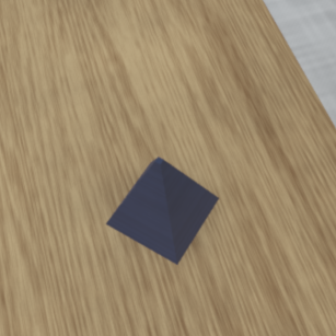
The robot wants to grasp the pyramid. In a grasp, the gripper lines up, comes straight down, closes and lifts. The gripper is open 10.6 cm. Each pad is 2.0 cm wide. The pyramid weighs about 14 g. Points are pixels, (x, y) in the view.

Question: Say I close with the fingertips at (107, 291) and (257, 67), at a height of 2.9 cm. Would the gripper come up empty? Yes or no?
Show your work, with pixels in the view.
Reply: Way in: clear.
The fingers overlap it by 1.0 cm from their tips.
Width at the pads: 1.0 cm
Once gripped, the pads press on it about 20° from head-on.
Weight: about 14 g
Center of mass: (162, 199), 0.1 cm horizontally from the middle of where it's gripped
The pads can hold that.
Answer: No
